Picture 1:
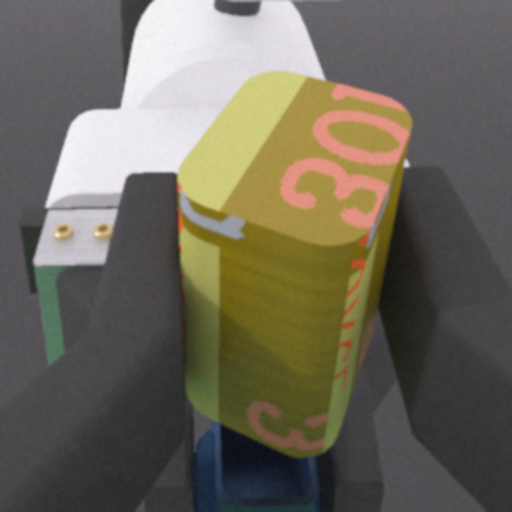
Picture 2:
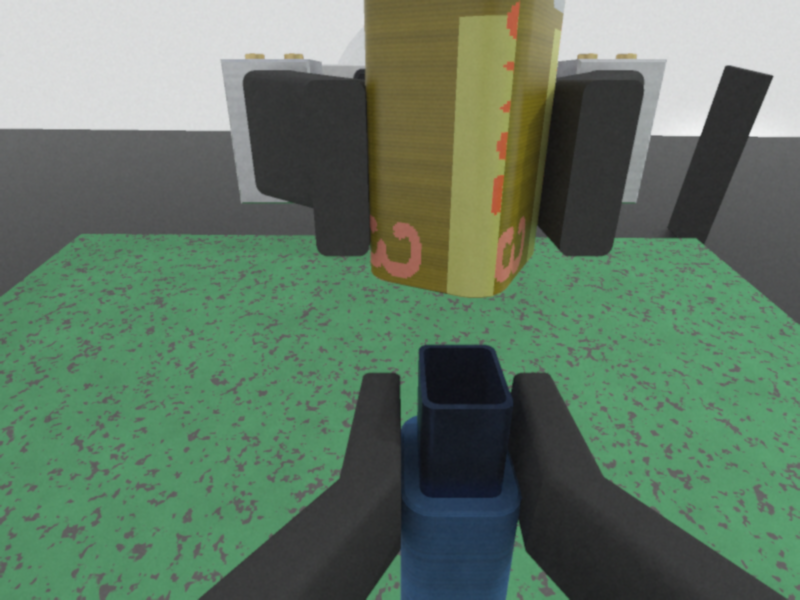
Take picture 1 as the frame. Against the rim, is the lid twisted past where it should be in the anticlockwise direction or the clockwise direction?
clockwise
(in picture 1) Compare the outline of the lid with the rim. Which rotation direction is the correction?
Counterclockwise
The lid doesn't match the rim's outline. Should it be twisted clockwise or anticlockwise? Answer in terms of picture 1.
anticlockwise
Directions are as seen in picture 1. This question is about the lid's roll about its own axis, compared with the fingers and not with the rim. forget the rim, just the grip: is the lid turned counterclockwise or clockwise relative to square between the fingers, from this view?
clockwise
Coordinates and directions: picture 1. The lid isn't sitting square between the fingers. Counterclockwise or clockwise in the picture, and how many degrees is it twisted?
Clockwise, 27°
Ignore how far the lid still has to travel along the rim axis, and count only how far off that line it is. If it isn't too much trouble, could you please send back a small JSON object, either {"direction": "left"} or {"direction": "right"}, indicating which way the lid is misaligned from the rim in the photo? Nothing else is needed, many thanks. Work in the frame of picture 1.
{"direction": "right"}
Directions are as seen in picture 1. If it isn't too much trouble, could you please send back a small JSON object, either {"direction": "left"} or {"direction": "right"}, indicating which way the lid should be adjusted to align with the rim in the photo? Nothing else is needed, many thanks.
{"direction": "left"}
